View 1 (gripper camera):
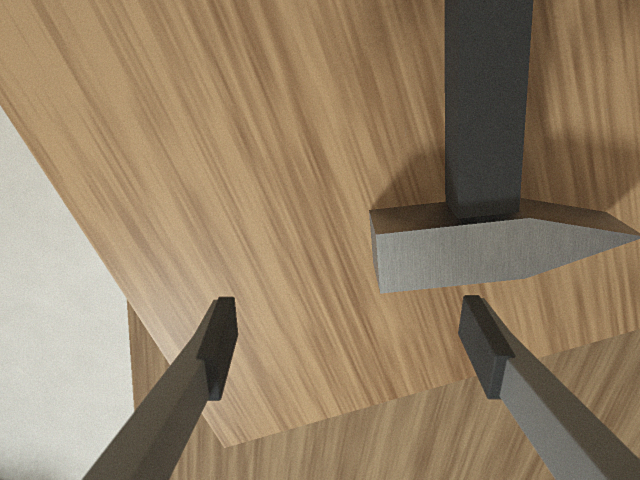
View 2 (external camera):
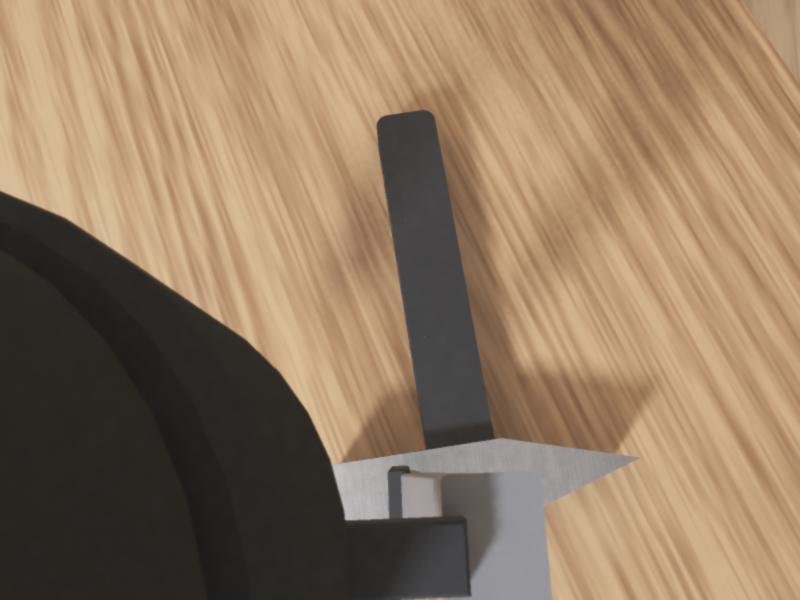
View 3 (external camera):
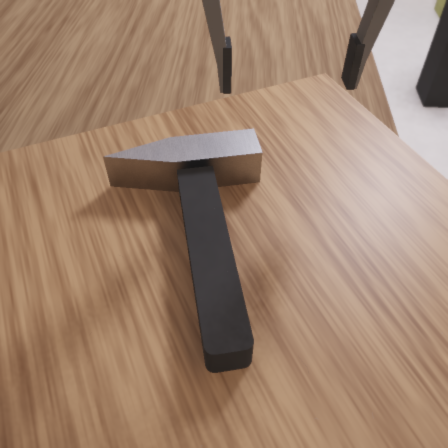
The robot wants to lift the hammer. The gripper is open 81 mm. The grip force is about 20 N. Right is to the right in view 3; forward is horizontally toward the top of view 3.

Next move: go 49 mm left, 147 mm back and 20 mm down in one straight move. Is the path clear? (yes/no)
yes
